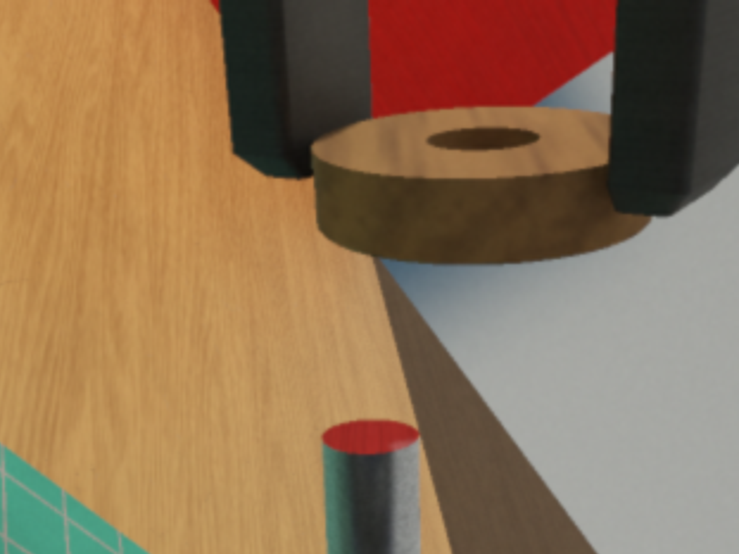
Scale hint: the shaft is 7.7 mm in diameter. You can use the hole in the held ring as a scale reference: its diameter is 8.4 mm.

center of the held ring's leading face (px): [482, 218]
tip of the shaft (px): [370, 435]
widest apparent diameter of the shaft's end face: 97 px
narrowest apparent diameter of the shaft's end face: 34 px
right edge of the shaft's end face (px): [419, 435]
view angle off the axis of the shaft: 69 degrees
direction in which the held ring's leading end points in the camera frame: [0.05, 0.87, 0.50]
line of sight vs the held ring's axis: 76 degrees
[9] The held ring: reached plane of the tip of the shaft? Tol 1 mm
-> no
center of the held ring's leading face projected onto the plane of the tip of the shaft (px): [479, 408]
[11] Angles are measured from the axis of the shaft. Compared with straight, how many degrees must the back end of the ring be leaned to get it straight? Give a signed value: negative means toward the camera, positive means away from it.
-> +3°
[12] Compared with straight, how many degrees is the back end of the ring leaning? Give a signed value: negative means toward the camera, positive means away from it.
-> -3°
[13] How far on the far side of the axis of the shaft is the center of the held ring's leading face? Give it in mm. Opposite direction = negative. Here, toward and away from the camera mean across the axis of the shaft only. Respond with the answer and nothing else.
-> 5.9
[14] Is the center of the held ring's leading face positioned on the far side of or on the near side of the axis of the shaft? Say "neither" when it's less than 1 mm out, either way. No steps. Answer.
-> far side
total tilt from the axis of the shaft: 3 degrees
